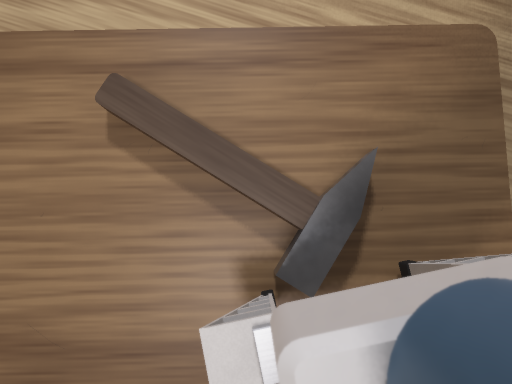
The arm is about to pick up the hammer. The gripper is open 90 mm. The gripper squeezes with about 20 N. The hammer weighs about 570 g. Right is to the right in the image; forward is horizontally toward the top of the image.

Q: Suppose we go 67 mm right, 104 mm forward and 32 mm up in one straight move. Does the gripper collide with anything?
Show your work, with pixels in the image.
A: Path of the gripper's tip: (337, 284) to (449, 125)
Height above the table: 8 mm to 41 mm
After 12 mm, a finger hits the hammer at (282, 278).
Answer: Yes.
